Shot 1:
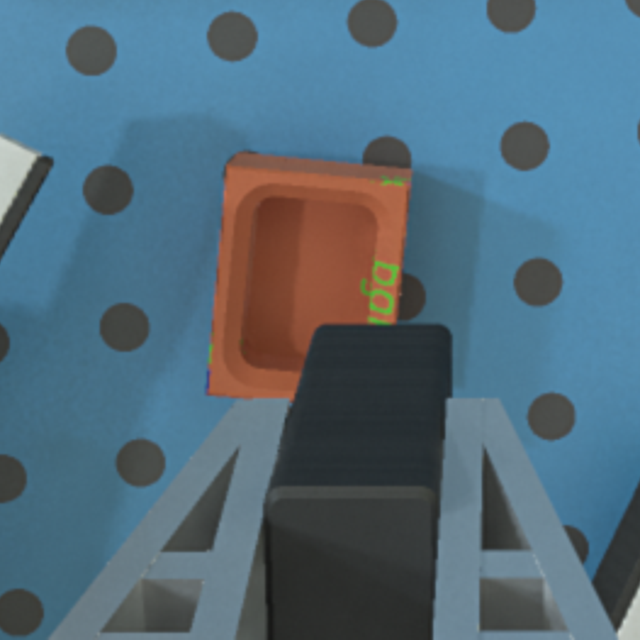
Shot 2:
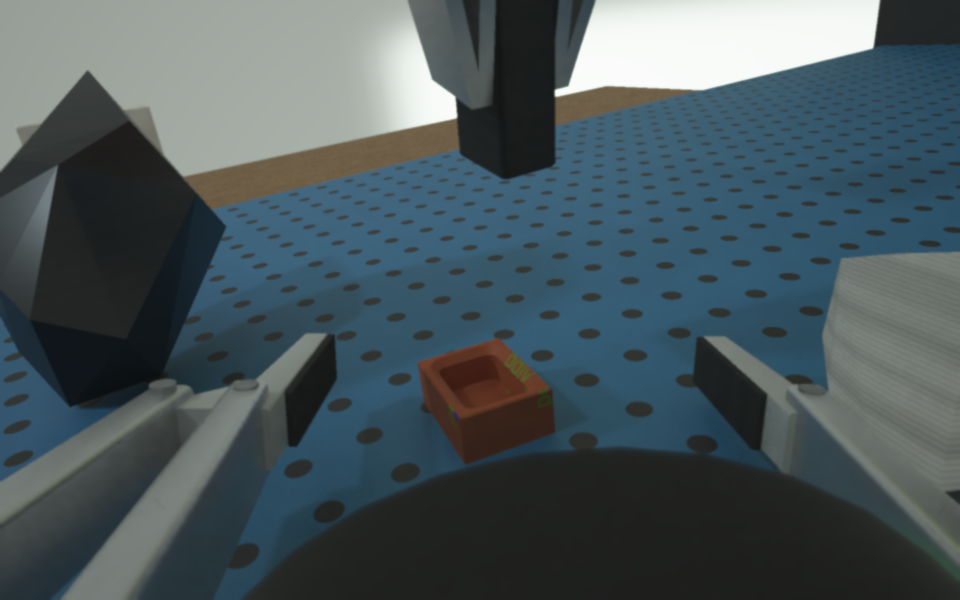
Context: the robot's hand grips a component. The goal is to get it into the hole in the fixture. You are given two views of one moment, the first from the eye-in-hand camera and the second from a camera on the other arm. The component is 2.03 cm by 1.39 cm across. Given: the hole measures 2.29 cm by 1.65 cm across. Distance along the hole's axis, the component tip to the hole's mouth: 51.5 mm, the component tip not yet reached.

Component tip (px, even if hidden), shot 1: (383, 417)
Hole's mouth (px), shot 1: (307, 290)
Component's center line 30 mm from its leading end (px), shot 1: (358, 571)
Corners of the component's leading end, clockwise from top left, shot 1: (319, 327), (446, 327), (447, 504), (323, 504)
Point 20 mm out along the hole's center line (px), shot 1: (294, 326)
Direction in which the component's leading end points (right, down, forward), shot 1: [-0.02, -0.21, 0.98]
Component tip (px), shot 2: (506, 160)
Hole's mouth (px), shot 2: (480, 373)
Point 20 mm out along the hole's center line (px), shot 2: (472, 301)
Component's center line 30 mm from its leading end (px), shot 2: (499, 14)
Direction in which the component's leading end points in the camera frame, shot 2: [0.07, 0.84, 0.54]
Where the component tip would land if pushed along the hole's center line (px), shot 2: (524, 361)
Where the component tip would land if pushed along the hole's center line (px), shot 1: (397, 302)
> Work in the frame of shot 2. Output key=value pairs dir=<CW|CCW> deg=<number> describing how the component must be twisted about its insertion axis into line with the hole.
dir=CW deg=6
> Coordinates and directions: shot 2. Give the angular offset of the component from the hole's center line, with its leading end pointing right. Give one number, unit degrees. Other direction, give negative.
-2
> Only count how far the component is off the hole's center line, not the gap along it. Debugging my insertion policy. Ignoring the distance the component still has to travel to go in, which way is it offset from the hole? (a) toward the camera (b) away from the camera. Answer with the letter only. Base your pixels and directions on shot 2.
b
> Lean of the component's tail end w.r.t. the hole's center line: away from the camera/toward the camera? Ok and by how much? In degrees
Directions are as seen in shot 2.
Toward, 8 degrees
